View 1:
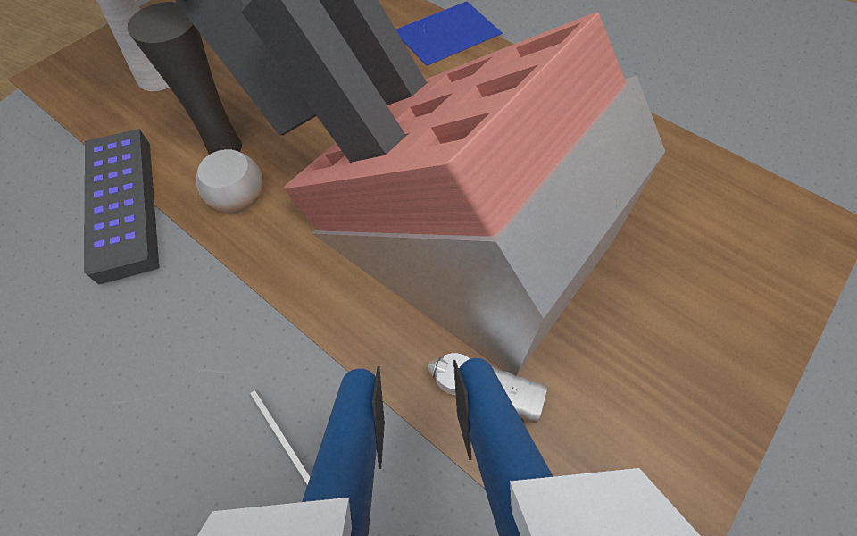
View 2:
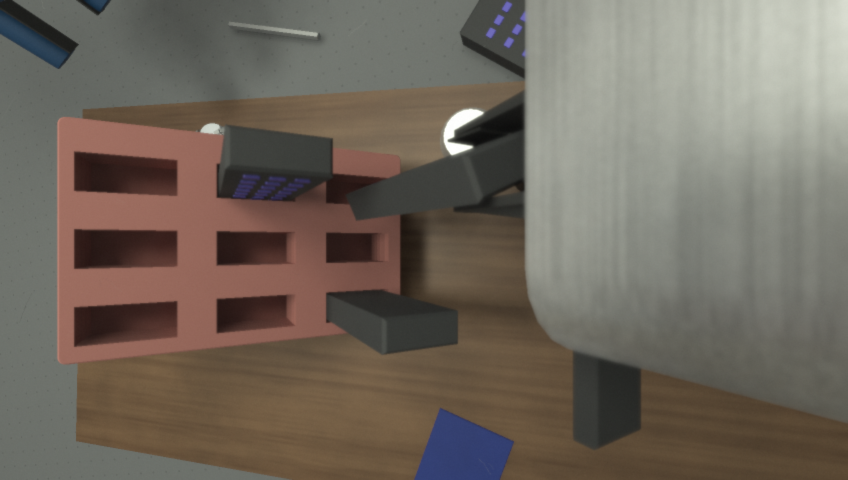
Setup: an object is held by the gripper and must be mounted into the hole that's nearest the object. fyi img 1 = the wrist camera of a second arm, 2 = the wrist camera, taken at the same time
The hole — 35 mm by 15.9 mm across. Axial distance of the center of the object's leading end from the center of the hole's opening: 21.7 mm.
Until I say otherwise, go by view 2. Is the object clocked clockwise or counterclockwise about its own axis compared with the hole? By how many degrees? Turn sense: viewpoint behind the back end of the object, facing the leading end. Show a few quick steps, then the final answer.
Across its leading end, its midline runs from x=375, y=185 to x=383, y=206
Matched to the hole, that would run from x=379, y=185 to x=379, y=207
So it's rolled about 24° counterclockwise
So: 24° counterclockwise
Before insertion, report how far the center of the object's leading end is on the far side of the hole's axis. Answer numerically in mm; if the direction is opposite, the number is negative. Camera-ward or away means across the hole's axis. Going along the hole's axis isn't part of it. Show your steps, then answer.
View 2: leading end at x=379, y=196, hole at x=358, y=190
View 1: leading end at x=306, y=120, hole at x=328, y=160
Let g be the gap along the axis, d the offset away from view 2's camera, and s the offset downward in view 2
s ≈ 6.1 mm
In view 2 it looks 8.6 mm out along the axis: 0.35 g + 0.94 d - 0.04 s = 8.6
In view 1 it looks 22.3 mm out along the axis: 0.98 g + 0.13 d + 0.12 s = 22.3
Solving: g = 21.8 mm, d = 1.3 mm
So: 1.3
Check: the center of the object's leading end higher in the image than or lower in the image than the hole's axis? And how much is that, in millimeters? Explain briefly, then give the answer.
Leading end at x=379, y=196, hole at x=358, y=190
Gap along the axis ≈ 21.7 mm
Pushed straight in, it lands at x=364, y=200
Its miss has a component of 11.5 px down in the image
Scale that way ≈ 1.88 px/mm
Offset = 11.5 / 1.88 = 6.1 mm
So: 6.1 mm lower
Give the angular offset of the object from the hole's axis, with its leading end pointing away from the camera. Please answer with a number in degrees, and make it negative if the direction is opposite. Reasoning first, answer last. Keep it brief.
Leading end at x=379, y=196
50 mm back along its center line: x=428, y=182
If it were straight, that would be at x=428, y=182
The difference has a component of 0.2 px toward the camera
At about 2.26 px/mm, that's 0.2 / 2.26 = 0.1 mm
Its back end leans asin(0.1 / 50) = 0° that way
So: 0
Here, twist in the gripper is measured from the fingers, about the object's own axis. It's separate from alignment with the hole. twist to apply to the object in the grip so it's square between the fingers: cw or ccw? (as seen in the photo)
cw
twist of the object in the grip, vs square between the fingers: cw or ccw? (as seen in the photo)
ccw
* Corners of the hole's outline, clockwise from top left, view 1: x=304, y=172, x=324, y=154, x=354, y=147, x=332, y=166
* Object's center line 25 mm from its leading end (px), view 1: x=274, y=76
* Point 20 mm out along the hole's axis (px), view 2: x=371, y=185
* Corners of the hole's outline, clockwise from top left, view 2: x=325, y=172, x=388, y=177, x=388, y=206, x=325, y=203
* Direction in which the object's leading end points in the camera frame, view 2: [-0.48, 0.00, 0.88]
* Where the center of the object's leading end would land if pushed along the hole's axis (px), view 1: x=332, y=154
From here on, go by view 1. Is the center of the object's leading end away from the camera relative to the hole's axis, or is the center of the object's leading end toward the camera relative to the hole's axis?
Away
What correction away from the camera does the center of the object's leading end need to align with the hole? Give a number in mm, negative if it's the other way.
-5.2
